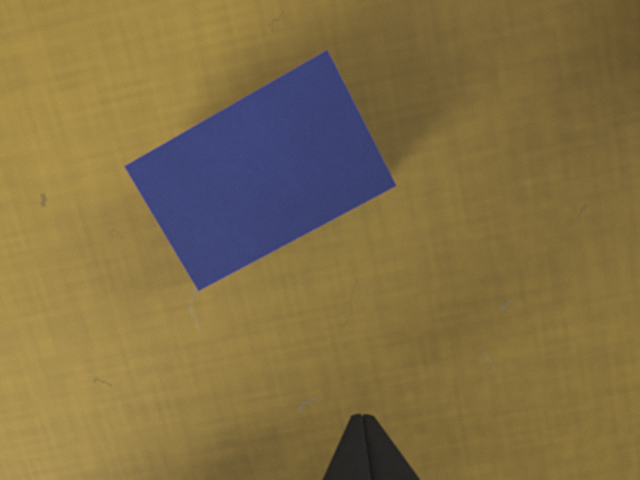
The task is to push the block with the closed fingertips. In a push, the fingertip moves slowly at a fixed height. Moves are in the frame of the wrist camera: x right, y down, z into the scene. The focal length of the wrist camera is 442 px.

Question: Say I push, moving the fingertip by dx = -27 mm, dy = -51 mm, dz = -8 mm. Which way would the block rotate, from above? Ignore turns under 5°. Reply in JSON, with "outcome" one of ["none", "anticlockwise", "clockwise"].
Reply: {"outcome": "clockwise"}

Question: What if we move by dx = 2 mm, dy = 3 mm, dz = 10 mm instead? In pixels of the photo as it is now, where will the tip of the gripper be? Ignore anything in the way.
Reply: (366, 418)
